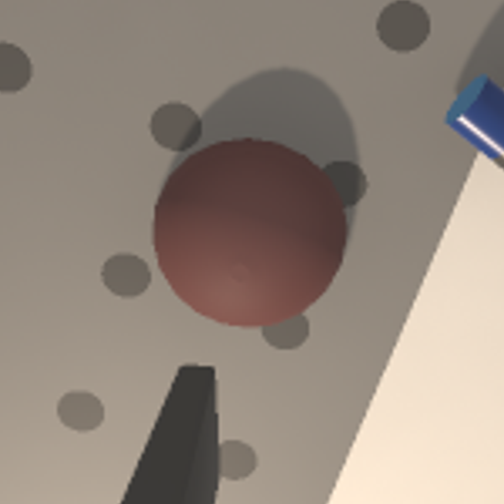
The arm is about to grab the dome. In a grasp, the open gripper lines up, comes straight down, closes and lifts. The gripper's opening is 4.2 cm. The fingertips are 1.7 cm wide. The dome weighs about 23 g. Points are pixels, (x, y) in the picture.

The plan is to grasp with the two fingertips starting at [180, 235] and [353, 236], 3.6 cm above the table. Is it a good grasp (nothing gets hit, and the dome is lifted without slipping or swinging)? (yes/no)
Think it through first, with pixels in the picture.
Way in: clear.
Between the pads: nothing. They close 1.0 cm short of it.
Answer: no
